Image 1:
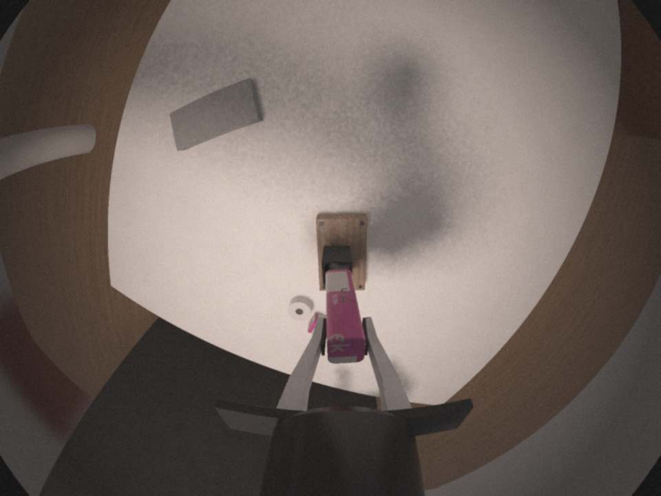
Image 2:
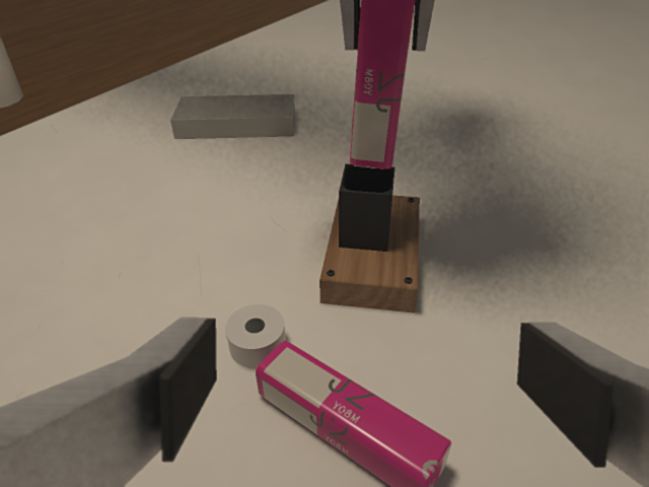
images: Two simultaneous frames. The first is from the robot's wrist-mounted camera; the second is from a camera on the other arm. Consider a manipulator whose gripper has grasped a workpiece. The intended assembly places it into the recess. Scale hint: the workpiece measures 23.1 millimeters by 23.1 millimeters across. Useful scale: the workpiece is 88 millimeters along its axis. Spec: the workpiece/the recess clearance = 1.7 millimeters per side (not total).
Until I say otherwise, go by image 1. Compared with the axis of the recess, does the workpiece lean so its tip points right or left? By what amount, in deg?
Left, 3°

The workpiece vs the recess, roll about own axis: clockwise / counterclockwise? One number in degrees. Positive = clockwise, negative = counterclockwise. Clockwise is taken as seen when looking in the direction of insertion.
0

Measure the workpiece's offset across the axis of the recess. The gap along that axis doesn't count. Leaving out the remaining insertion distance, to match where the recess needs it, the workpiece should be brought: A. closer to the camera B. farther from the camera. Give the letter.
B

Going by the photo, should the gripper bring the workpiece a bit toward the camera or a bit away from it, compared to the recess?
A bit away from the camera, 1.8 mm.
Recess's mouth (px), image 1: (337, 275)
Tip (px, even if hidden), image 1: (338, 280)
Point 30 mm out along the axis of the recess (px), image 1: (337, 292)
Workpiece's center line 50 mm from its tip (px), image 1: (342, 314)
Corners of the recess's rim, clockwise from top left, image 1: (322, 263), (351, 262), (350, 287), (323, 287)
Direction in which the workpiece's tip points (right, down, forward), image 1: [-0.02, -0.38, 0.92]
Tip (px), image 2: (371, 157)
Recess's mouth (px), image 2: (367, 178)
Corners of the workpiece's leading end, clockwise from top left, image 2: (353, 145), (392, 149), (390, 169), (349, 165)
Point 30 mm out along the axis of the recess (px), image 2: (370, 129)
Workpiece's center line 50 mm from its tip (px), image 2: (381, 66)
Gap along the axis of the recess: 12.6 mm
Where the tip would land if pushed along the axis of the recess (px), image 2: (370, 177)
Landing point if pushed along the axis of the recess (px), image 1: (338, 273)
